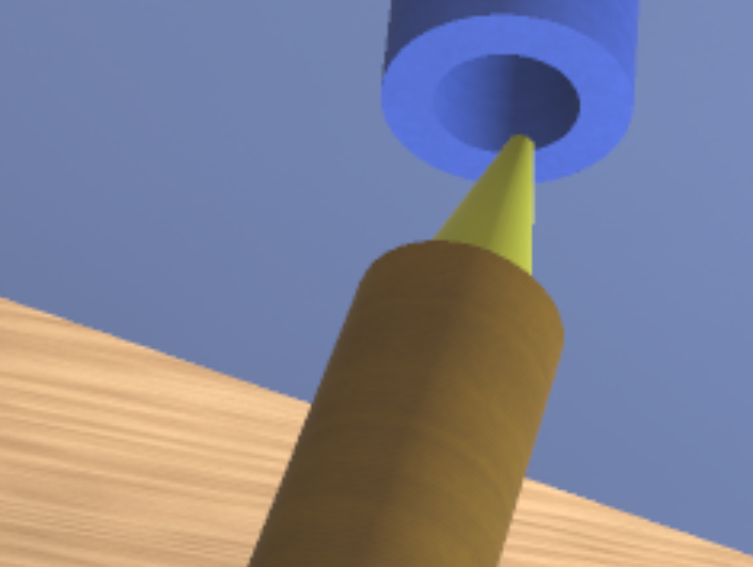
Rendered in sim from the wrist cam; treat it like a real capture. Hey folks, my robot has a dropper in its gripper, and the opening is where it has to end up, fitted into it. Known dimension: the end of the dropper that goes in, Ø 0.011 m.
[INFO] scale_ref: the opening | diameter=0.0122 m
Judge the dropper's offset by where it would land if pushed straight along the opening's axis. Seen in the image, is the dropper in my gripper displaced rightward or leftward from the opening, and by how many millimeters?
Rightward, 1.5 mm
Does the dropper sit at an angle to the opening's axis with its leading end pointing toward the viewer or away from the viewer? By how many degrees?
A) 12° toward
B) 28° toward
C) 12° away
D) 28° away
C
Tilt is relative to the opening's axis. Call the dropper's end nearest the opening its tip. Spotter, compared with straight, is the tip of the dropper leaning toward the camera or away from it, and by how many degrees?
Away from the camera, 12°
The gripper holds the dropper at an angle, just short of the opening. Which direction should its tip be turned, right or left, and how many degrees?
Left, 10 degrees
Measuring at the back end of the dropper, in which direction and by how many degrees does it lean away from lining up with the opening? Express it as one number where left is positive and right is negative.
+10°
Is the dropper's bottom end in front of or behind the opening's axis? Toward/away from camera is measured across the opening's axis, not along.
behind
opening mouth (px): (506, 105)
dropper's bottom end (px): (520, 145)
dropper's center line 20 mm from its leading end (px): (462, 314)
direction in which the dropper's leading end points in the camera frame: [0.27, -0.82, 0.50]
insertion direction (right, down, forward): [0.10, -0.94, 0.34]
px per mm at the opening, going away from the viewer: 8.1
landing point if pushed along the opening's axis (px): (522, 130)
